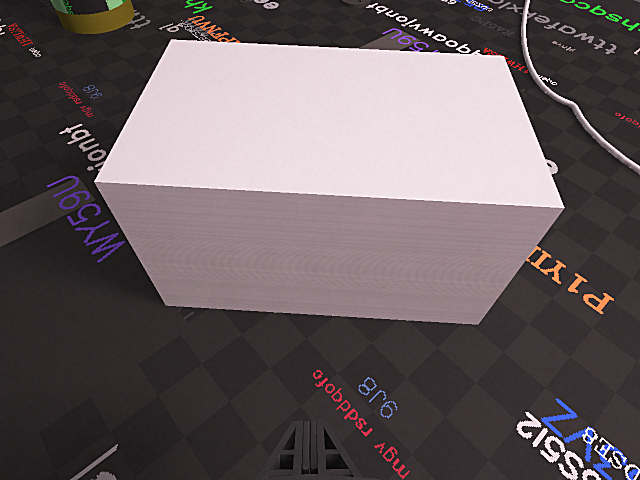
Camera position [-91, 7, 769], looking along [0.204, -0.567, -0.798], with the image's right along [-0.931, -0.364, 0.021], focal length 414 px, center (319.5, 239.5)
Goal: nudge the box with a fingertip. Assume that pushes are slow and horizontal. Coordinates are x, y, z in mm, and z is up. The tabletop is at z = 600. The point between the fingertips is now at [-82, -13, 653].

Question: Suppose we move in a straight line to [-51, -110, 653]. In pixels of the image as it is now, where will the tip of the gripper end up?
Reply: [328, 168]

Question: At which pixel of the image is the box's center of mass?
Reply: [328, 185]

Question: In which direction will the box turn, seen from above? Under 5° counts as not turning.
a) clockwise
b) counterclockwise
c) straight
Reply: c
